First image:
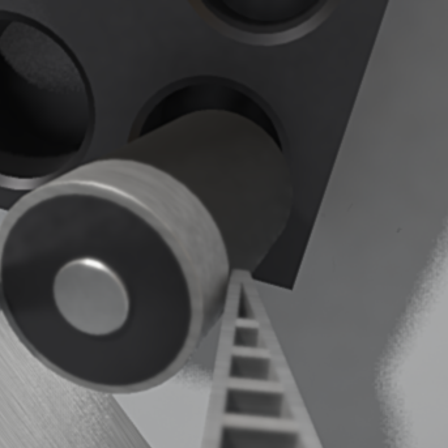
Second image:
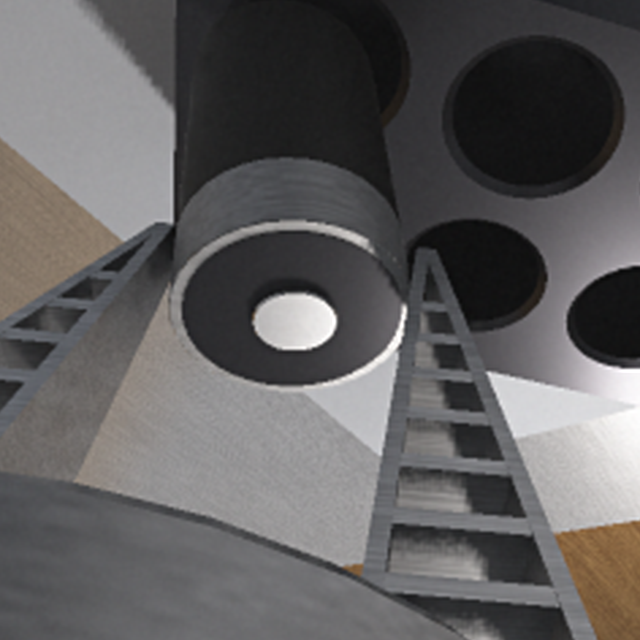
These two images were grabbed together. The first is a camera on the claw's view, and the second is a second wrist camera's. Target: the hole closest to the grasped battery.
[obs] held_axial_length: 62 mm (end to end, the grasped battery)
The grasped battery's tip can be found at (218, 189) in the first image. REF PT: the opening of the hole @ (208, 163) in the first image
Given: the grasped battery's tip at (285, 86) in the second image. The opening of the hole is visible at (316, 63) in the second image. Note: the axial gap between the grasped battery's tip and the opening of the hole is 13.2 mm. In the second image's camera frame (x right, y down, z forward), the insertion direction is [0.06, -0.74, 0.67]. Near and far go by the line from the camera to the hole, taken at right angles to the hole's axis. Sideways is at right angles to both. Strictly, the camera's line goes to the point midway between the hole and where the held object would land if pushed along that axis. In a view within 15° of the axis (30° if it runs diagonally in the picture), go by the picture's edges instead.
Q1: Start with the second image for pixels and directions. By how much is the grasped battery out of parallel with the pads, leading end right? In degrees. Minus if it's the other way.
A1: -12
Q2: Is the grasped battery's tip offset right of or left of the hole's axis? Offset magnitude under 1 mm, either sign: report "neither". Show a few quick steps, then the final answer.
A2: Leading end at (285, 86), hole at (316, 63)
Gap along the axis ≈ 13.2 mm
Pushed straight in, it lands at (298, 52)
Its miss has a component of 20.3 px left
Scale that way ≈ 5.27 px/mm
Offset = 20.3 / 5.27 = 3.9 mm
=> left
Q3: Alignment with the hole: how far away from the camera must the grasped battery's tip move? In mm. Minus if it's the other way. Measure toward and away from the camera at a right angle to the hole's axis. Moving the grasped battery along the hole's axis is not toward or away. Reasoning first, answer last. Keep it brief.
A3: The second image: leading end at (285, 86), hole at (316, 63)
The first image: leading end at (218, 189), hole at (208, 163)
Let g be the gap along the axis, d the offset away from the second image's camera, and s the offset to the right in the second image
s ≈ -3.9 mm
In the second image it looks 6.0 mm out along the axis: 0.5 g + 0.87 d + 0.02 s = 6.0
In the first image it looks 4.2 mm out along the axis: 0.26 g - 0.96 d - 0.06 s = 4.2
Solving: g = 13.1 mm, d = -0.6 mm
=> 0.6
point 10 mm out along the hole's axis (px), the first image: (204, 175)
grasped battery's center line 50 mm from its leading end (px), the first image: (124, 269)
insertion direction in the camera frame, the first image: [0.03, -0.50, 0.87]
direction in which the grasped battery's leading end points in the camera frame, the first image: [0.24, -0.47, 0.85]
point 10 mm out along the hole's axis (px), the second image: (307, 89)
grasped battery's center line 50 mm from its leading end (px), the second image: (292, 263)
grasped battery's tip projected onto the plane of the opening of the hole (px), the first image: (222, 173)
